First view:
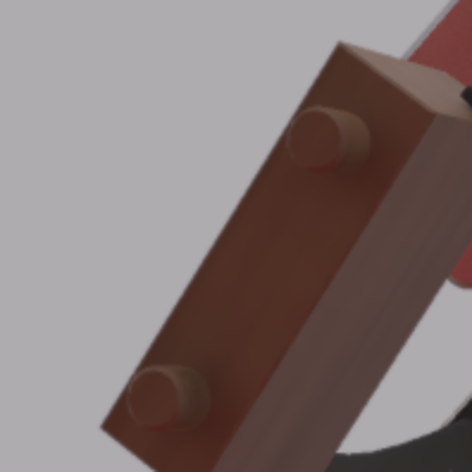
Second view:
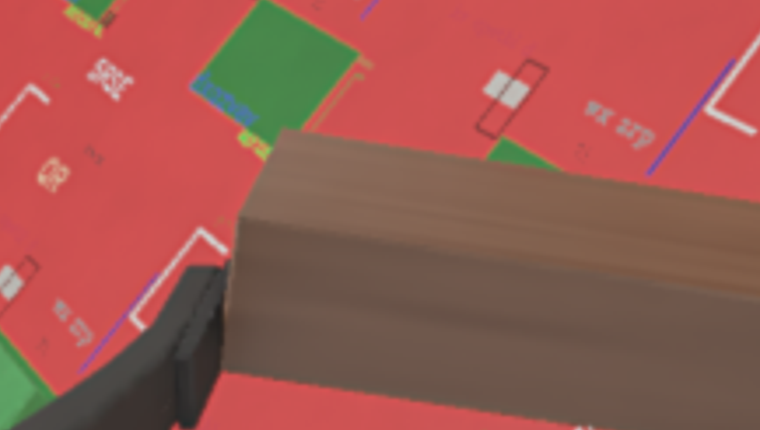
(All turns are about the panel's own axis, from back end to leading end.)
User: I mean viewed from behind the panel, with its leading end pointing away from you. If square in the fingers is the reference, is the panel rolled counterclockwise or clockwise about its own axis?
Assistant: Clockwise
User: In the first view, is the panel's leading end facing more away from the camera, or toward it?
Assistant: Toward
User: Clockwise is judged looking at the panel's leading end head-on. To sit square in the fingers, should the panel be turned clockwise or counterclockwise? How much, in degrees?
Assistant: Clockwise, 9°
